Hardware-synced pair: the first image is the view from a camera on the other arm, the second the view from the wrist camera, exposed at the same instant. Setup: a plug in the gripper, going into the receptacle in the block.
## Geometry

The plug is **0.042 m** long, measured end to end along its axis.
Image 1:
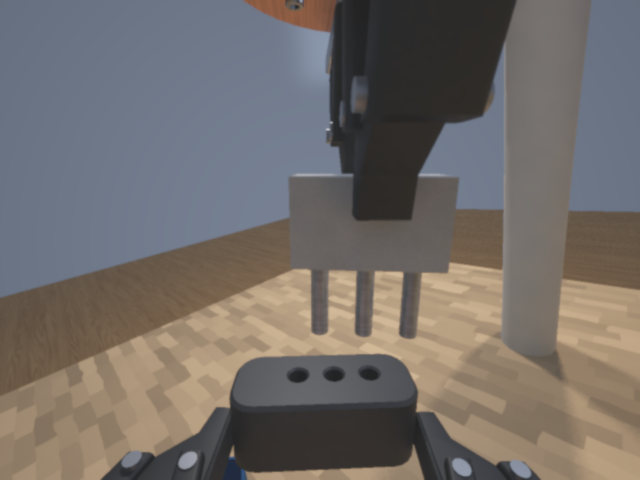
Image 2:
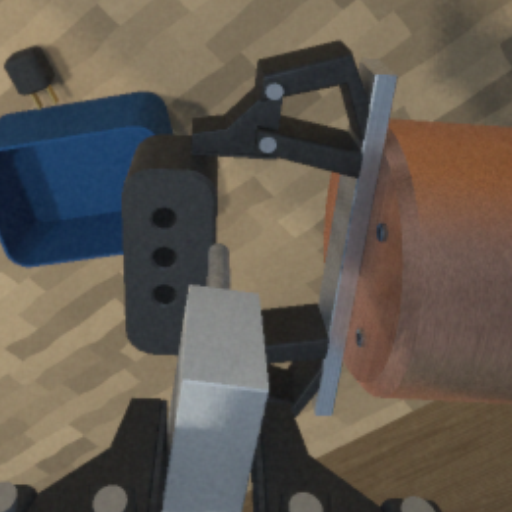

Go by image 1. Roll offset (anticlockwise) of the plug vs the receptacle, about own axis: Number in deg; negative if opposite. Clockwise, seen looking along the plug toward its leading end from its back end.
-7
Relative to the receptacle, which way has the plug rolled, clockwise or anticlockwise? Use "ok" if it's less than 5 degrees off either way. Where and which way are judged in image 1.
clockwise
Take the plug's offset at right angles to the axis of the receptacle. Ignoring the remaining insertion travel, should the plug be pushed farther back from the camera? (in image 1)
Yes.
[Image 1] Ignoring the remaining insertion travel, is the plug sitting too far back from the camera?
No.
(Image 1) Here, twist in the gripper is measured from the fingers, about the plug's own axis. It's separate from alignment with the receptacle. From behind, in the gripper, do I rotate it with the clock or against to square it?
against
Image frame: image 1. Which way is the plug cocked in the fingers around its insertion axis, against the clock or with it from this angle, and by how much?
With the clock, 7°
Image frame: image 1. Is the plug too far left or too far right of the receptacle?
right
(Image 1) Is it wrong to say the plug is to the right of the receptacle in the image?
No
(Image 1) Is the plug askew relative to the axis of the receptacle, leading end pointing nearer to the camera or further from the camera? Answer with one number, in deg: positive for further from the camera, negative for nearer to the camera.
+1
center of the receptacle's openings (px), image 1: (333, 373)
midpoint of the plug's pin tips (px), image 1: (363, 332)
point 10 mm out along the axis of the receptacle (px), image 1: (334, 347)
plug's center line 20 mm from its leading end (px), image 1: (365, 263)
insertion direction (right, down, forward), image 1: [0.00, 0.97, 0.24]
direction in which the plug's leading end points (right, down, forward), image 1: [0.00, 0.97, 0.25]
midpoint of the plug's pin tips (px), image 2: (211, 297)
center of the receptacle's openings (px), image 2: (164, 259)
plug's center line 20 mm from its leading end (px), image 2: (210, 366)
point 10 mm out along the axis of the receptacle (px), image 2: (160, 282)
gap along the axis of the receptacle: 23.2 mm
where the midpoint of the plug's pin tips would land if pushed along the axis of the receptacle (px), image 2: (212, 239)
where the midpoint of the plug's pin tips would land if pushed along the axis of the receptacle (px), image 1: (360, 402)
